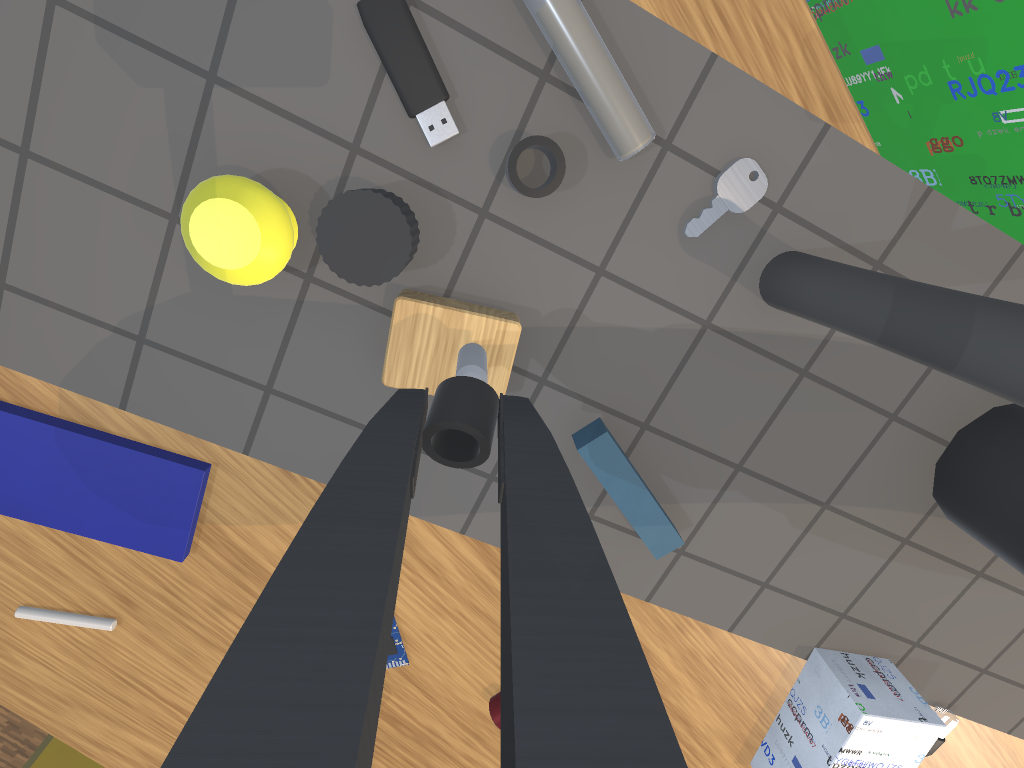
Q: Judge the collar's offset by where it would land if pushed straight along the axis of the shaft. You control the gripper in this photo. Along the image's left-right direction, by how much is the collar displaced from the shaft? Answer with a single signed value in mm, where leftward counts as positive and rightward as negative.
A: +1.0 mm

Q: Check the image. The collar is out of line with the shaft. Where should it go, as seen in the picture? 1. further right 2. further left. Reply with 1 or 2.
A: 1

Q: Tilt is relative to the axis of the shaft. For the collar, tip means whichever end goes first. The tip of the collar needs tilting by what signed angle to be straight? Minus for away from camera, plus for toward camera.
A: -23°

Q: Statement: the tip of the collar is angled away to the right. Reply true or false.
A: true

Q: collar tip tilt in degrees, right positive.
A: 8
